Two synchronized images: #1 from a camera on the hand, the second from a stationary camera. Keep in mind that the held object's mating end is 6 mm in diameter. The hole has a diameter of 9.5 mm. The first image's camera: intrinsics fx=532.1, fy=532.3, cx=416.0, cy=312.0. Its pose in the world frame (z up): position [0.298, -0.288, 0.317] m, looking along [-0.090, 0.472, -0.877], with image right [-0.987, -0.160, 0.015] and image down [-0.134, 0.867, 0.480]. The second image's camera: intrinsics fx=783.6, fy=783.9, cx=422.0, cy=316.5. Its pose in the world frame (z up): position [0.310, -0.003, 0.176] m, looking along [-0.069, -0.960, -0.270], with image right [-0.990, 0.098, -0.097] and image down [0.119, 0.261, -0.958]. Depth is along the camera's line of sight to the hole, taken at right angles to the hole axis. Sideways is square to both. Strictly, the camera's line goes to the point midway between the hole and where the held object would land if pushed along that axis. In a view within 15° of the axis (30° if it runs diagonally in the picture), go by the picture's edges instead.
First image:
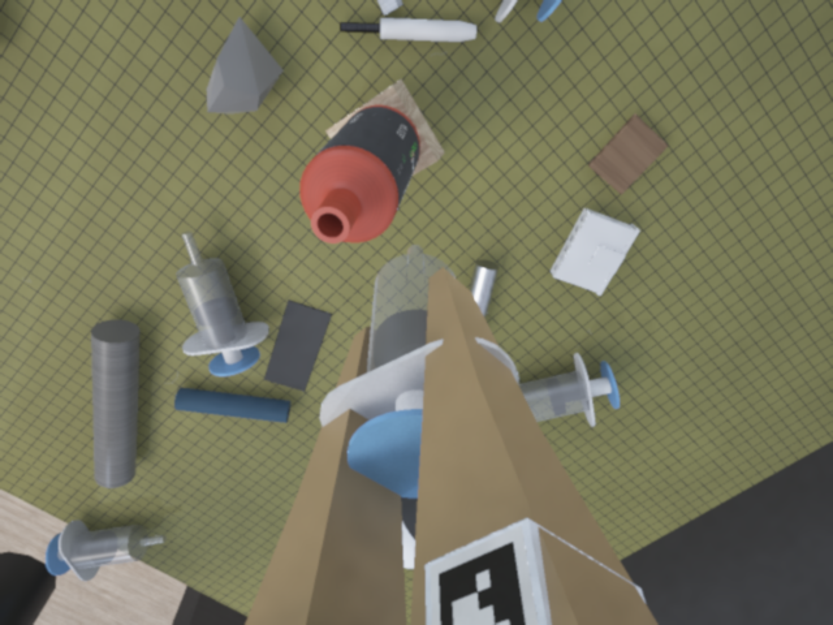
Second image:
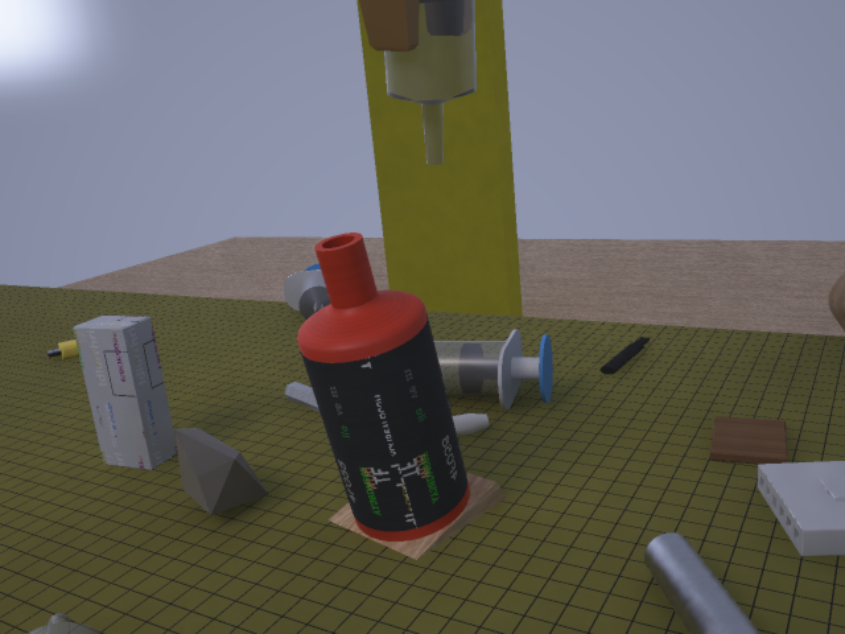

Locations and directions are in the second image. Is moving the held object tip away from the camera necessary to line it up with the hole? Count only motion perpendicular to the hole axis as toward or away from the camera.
No

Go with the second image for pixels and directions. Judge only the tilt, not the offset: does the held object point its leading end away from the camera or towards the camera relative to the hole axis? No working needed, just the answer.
Away

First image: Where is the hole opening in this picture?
[330, 225]

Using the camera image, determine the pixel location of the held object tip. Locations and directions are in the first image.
[415, 250]

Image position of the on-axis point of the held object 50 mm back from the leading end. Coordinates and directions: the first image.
[416, 361]

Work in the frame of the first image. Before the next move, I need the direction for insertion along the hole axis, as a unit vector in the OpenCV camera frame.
[0.14, -0.56, 0.82]

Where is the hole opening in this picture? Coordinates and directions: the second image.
[338, 241]

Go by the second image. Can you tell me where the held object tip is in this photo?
[435, 162]

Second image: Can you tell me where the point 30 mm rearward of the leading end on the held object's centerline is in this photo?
[429, 50]

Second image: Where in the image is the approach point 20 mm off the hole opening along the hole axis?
[318, 172]

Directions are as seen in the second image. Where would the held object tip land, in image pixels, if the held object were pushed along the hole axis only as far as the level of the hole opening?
[445, 209]

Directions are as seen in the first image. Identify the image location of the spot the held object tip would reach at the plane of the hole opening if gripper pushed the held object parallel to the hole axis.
[421, 232]
